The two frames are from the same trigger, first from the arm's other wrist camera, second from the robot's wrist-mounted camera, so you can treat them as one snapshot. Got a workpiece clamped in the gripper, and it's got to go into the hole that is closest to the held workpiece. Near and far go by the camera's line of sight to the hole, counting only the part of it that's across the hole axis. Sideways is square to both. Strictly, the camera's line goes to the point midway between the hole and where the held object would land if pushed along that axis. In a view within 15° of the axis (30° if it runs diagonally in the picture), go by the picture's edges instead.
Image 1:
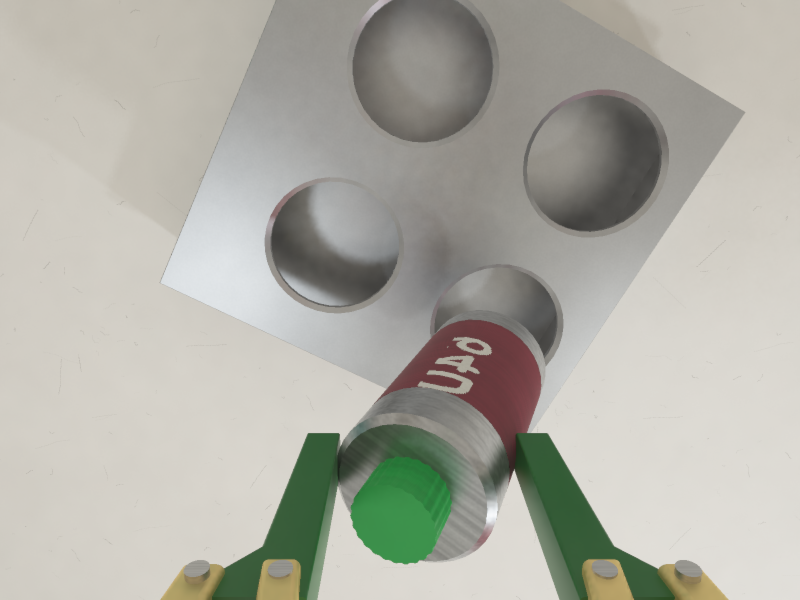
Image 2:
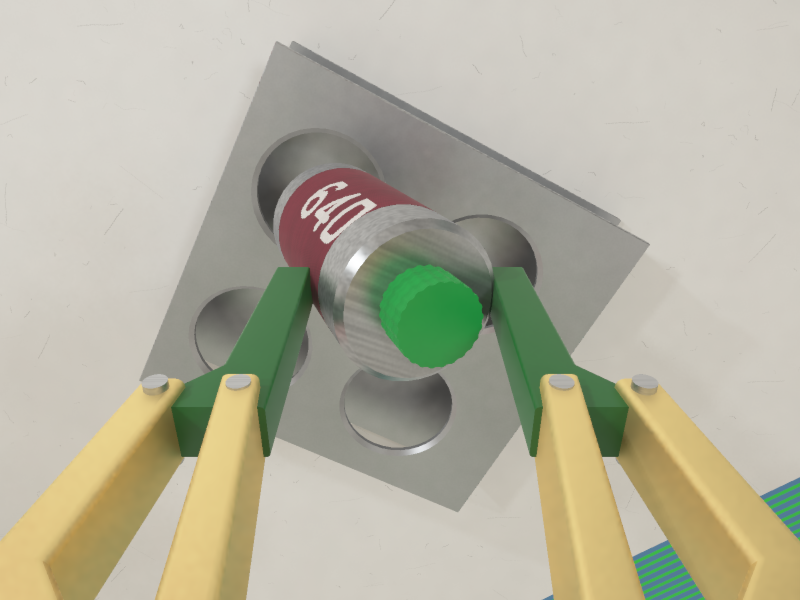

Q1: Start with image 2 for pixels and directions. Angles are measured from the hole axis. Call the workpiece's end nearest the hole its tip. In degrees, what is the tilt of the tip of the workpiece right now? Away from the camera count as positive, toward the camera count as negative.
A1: +10°
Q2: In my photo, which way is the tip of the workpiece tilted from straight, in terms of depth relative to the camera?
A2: Away from the camera
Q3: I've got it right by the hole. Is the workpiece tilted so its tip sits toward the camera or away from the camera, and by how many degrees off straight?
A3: Tip away from the camera, 10°
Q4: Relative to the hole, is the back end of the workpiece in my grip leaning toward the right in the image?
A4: Yes
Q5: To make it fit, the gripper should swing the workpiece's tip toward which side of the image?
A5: Right
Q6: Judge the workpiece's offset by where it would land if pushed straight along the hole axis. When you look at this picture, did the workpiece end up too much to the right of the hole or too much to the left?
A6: right
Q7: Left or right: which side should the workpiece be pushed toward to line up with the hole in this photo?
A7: left
